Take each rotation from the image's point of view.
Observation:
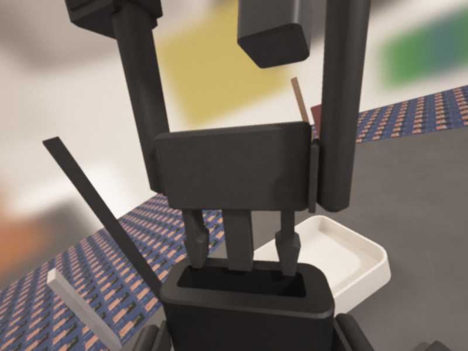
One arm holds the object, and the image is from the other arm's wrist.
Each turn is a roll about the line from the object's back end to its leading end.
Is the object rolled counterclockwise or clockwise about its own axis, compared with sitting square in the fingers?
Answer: counterclockwise
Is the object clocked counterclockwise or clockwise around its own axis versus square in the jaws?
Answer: counterclockwise
